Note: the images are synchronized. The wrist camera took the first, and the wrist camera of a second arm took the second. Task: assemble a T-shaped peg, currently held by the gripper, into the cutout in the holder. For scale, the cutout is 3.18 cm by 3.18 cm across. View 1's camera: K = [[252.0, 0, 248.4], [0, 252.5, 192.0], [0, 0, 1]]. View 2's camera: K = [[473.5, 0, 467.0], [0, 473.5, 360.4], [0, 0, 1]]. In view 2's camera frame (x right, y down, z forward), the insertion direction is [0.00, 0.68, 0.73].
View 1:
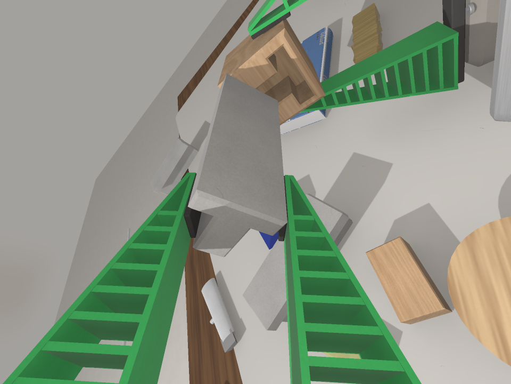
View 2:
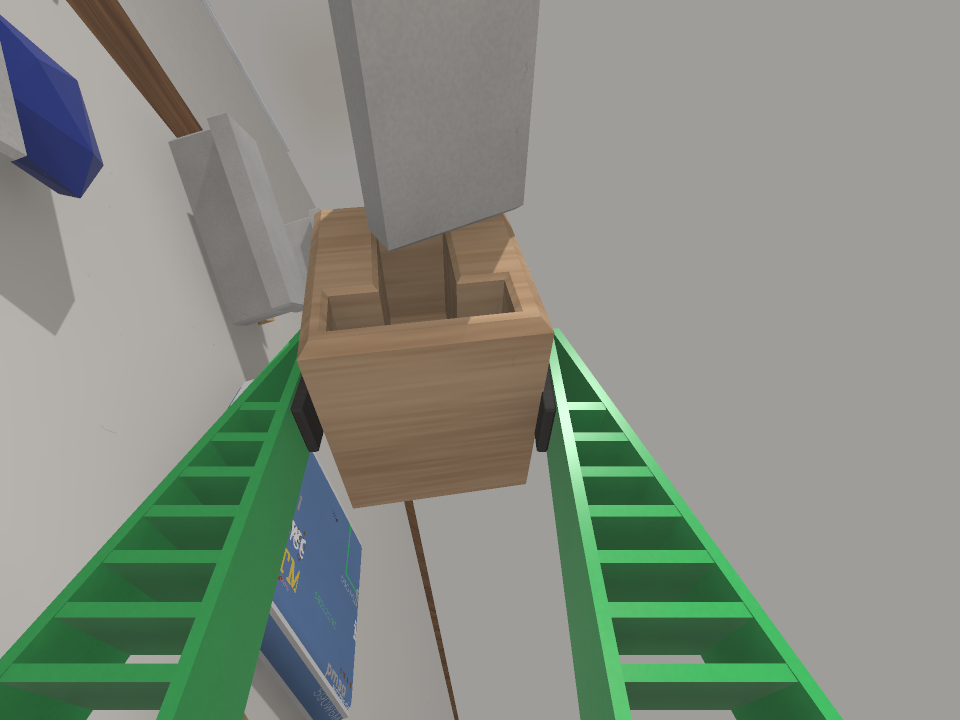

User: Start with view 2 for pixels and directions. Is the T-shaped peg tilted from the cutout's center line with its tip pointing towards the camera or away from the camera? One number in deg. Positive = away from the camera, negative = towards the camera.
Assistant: -1
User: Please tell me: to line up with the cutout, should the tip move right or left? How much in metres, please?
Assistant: 0.0025 m left
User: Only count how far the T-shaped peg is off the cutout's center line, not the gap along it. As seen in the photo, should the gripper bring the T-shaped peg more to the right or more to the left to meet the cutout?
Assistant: It should bring it more to the left.
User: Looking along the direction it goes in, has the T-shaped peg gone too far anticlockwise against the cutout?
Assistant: Yes
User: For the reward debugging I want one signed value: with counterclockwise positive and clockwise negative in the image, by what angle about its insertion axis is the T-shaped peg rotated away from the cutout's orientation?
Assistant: 24°
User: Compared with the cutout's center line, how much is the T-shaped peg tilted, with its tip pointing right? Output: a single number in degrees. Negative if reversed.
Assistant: +1
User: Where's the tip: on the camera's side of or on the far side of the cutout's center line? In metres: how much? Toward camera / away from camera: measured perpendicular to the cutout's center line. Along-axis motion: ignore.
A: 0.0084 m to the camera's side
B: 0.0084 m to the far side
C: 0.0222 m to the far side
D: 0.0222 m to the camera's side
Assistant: C
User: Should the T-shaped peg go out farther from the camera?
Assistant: No
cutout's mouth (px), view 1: (275, 91)
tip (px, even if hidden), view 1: (240, 110)
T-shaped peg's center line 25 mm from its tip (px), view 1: (237, 134)
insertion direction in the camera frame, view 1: [0.03, -0.71, 0.70]
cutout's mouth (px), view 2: (414, 261)
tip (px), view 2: (422, 200)
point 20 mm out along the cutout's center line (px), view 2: (404, 155)
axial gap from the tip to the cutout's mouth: 0.0005 m
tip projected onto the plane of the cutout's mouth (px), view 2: (422, 202)
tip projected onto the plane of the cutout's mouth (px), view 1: (240, 109)
